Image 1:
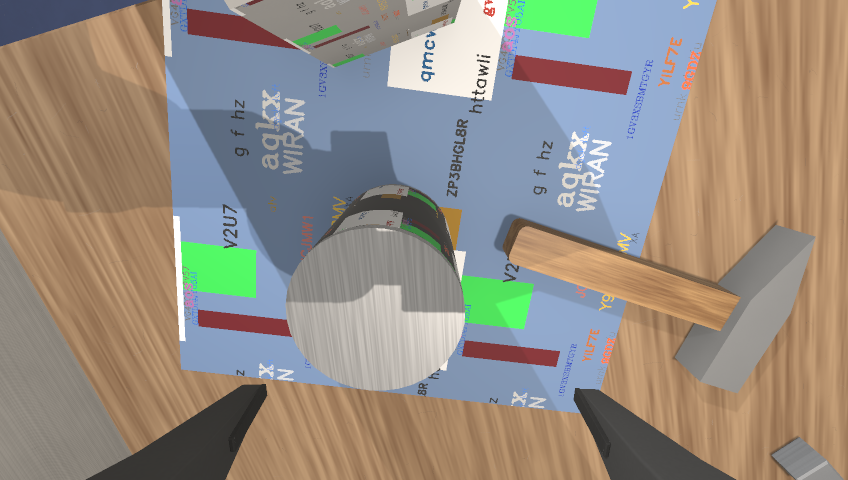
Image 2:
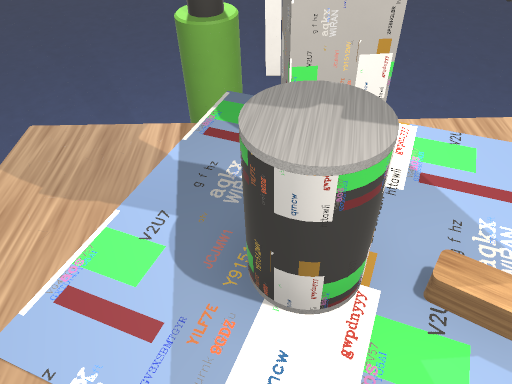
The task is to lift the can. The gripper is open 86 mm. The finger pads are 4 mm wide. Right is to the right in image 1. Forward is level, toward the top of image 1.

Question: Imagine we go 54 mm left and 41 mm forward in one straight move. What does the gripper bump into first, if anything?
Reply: Nothing
